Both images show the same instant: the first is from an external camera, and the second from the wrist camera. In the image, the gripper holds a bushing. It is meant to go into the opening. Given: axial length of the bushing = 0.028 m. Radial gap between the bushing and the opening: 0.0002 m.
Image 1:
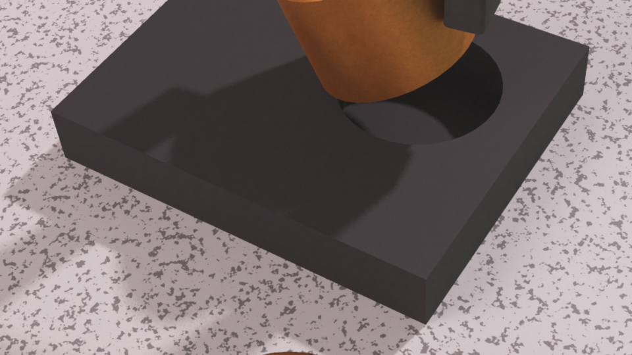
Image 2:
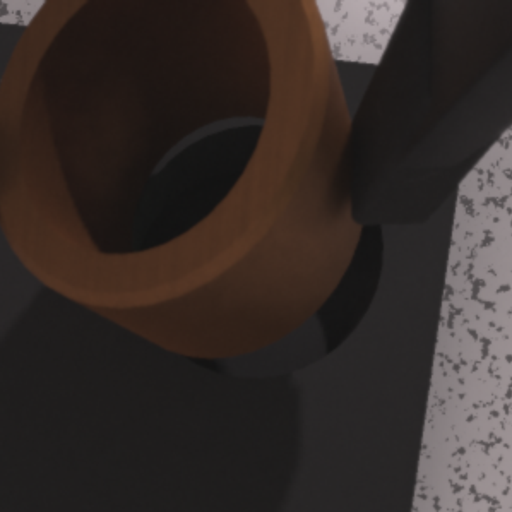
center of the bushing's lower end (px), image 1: [397, 46]
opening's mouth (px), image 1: [418, 84]
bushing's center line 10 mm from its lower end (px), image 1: [380, 11]
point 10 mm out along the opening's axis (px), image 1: [418, 51]
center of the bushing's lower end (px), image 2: [222, 220]
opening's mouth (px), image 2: [255, 251]
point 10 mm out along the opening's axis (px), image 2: [263, 223]
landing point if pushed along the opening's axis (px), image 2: [218, 245]
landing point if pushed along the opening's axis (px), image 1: [397, 75]
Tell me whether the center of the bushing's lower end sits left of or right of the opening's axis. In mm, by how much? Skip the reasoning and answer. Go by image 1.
5 mm left
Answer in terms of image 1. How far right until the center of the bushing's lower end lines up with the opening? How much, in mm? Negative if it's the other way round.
+5
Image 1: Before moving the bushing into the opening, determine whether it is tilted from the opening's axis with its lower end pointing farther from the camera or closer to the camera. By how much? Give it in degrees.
8° closer
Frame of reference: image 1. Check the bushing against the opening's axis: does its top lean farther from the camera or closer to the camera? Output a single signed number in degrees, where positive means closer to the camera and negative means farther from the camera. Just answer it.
-8
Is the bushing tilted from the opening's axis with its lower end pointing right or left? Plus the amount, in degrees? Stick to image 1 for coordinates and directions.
21° right
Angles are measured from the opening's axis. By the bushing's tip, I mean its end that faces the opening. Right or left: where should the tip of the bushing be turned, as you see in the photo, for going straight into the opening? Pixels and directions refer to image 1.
left
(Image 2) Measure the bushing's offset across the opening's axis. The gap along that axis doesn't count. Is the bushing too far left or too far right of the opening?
left
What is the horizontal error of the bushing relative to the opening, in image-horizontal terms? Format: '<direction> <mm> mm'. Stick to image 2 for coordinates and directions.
left 6 mm
